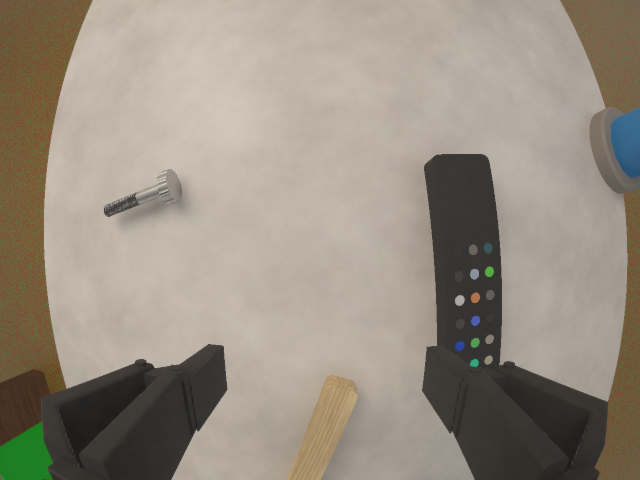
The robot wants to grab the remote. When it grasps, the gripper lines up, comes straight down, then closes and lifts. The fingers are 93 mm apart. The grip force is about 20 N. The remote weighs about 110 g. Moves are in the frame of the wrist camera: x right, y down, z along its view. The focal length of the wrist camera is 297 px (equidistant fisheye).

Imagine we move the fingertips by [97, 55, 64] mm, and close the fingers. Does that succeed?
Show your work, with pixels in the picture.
Open fingertips: [392, 399] and [501, 384]
Their height above the table: 5 mm
Way in: clear.
The fingers overlap it by 13 mm from their tips.
Width at the pads: 43 mm
Once gripped, the pads press on it about 5° from head-on.
Weight: about 110 g
Center of mass: [468, 278], 83 mm horizontally from the middle of where it's gripped
The pads can hold that.
Answer: Yes
